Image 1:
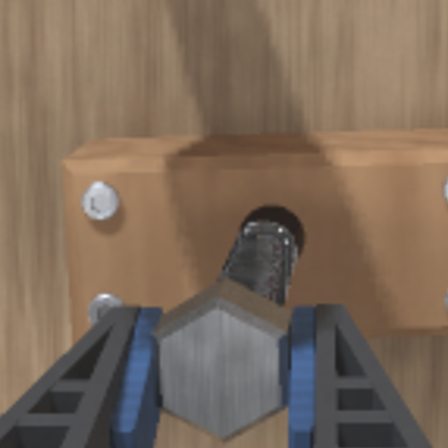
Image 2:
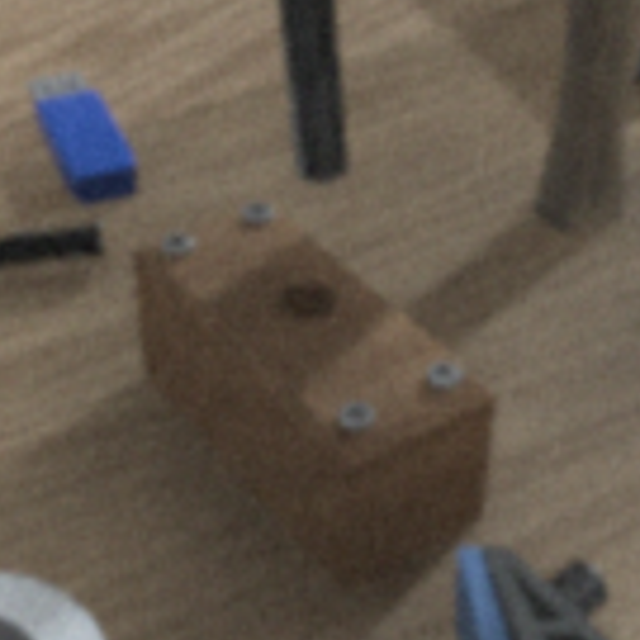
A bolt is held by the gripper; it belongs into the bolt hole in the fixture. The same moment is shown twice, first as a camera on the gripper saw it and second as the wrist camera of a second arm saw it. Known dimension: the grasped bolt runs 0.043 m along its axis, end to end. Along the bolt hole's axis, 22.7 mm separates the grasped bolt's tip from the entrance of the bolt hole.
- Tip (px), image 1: [265, 251]
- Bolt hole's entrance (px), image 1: [271, 237]
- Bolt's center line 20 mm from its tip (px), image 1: [247, 299]
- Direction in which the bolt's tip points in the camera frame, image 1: [0.04, -0.21, 0.98]
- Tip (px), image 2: [322, 171]
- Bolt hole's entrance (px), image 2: [307, 301]
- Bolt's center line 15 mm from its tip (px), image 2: [313, 77]
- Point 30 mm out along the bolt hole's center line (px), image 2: [306, 131]
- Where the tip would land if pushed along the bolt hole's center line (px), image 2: [322, 296]
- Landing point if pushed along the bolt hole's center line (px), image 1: [272, 219]

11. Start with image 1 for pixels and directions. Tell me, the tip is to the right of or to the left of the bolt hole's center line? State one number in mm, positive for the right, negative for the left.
0

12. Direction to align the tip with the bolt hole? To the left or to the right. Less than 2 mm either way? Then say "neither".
neither

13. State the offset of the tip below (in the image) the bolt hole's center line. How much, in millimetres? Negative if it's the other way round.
-3

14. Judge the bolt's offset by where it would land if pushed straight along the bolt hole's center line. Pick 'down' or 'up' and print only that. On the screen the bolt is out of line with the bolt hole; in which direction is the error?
up

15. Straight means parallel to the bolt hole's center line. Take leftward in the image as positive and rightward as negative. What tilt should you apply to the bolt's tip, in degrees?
3°

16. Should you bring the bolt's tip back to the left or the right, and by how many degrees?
The left, 3°

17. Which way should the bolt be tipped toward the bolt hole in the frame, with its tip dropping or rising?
dropping

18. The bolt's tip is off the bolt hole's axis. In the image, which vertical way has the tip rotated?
Up
